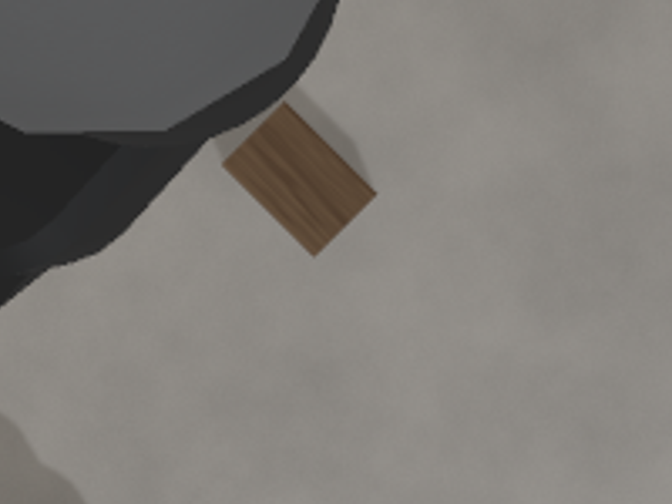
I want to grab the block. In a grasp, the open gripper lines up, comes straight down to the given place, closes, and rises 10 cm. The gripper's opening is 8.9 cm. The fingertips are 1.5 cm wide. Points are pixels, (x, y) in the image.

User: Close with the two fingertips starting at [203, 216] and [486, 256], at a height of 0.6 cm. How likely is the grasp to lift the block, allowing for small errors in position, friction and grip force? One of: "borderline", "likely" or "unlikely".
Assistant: unlikely
